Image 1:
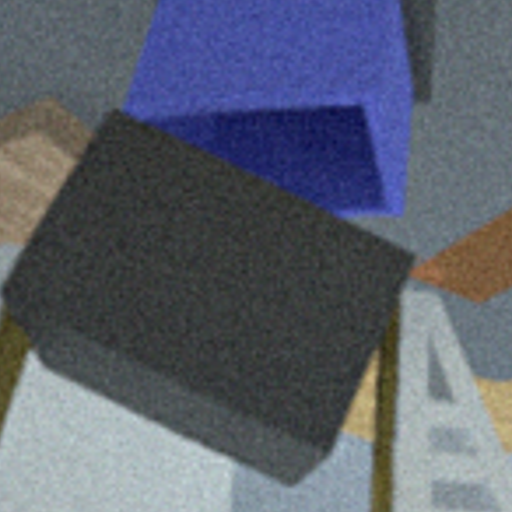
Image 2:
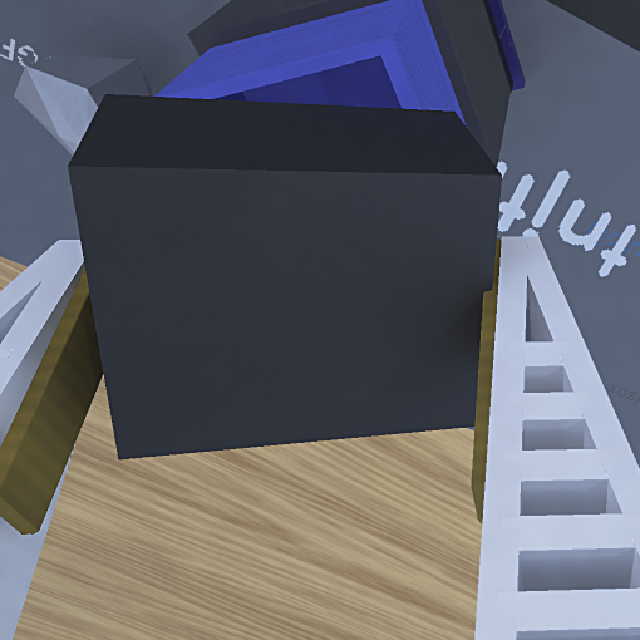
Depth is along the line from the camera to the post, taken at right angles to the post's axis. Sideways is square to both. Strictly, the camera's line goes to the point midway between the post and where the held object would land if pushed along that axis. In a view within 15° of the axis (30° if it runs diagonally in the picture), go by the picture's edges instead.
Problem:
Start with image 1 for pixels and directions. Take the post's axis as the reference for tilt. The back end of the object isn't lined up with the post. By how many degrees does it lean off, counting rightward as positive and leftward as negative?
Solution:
-18°
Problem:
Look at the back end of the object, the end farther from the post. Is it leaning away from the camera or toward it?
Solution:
Away
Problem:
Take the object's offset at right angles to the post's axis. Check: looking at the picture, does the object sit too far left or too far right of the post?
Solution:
Too far left
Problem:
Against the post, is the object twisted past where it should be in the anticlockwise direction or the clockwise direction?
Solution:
clockwise
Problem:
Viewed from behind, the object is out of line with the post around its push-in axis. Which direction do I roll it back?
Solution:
Counterclockwise
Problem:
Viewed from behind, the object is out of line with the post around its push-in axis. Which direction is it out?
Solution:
Clockwise
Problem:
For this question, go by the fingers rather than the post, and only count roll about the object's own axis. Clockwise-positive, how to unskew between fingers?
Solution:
-8°
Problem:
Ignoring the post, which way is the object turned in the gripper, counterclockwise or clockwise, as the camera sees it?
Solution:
It's turned clockwise in the gripper.
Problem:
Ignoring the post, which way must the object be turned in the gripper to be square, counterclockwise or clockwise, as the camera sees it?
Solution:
It must be turned counterclockwise in the gripper.
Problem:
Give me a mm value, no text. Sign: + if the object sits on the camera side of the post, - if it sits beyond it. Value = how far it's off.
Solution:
2.7
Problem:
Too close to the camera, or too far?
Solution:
Too close.
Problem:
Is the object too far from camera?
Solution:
No
